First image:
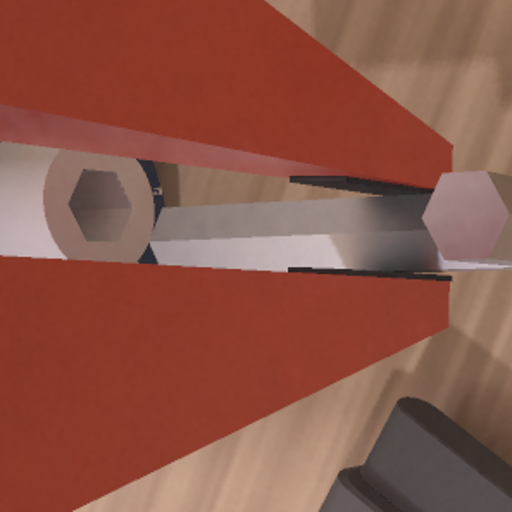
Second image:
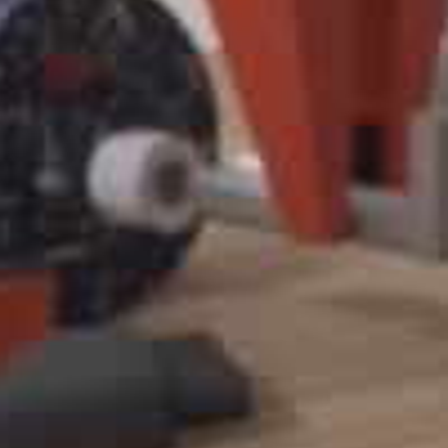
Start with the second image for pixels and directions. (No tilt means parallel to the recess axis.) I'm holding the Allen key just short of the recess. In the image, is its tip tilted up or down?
Up
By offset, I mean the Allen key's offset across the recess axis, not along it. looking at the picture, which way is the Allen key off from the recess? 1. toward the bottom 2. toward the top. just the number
1
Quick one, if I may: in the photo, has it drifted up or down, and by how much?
Down, 1.0 mm
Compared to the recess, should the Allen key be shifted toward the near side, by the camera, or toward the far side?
Toward the far side, 4.3 mm.
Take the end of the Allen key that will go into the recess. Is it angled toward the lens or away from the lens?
Toward the lens
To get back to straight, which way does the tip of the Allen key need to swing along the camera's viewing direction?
Away from the camera
